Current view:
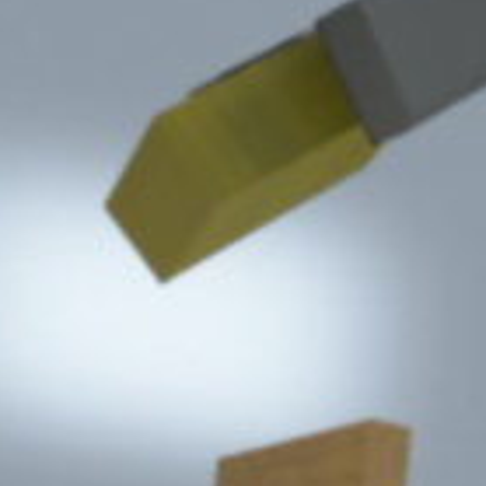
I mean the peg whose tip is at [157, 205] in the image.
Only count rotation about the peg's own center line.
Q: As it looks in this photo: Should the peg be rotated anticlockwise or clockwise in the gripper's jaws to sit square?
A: Clockwise

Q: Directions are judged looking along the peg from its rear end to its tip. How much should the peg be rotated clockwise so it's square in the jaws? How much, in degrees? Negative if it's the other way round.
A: -17

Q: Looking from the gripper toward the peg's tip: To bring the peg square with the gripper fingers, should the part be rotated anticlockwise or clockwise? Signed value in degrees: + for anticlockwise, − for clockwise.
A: 17
